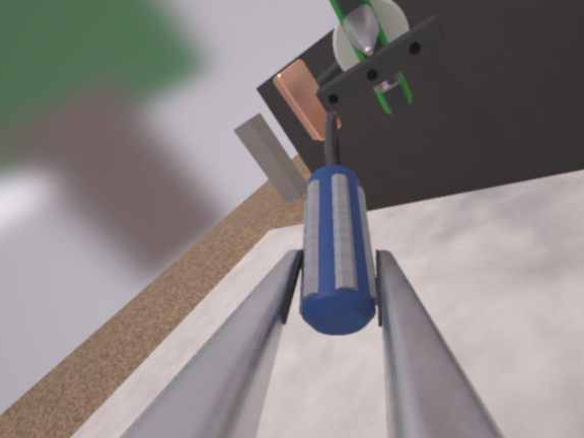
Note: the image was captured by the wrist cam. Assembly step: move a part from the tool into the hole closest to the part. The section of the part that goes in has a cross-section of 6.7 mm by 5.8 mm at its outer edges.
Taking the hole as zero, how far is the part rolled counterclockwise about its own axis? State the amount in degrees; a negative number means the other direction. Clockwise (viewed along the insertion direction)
-21
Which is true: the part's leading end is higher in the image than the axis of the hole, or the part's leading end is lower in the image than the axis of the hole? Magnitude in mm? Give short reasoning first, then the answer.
Leading end at (330, 116), hole at (333, 99)
Gap along the axis ≈ 30.1 mm
Pushed straight in, it lands at (334, 101)
Its miss has a component of 2.6 px toward the bottom of the picture
Scale that way ≈ 1.66 px/mm
Offset = 2.6 / 1.66 = 1.6 mm
=> Lower, 1.6 mm
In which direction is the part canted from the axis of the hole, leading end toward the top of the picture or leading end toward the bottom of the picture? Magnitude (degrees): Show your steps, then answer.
Leading end at (330, 116)
50 mm back along its center line: (333, 172)
If it were straight, that would be at (321, 152)
The difference has a component of 21.2 px toward the bottom of the picture
At about 2.14 px/mm, that's 21.2 / 2.14 = 9.9 mm
Its back end leans asin(9.9 / 50) = 11° that way, so its leading end points toward the top of the picture
=> Up, 11°
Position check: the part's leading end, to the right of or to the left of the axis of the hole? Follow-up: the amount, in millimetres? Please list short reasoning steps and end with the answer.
Leading end at (330, 116), hole at (333, 99)
Gap along the axis ≈ 30.1 mm
Pushed straight in, it lands at (334, 101)
Its miss has a component of 1.2 px right
Scale that way ≈ 1.59 px/mm
Offset = 1.2 / 1.59 = 0.8 mm
=> Right, 0.8 mm
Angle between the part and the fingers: 16°
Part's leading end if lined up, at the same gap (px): (329, 113)
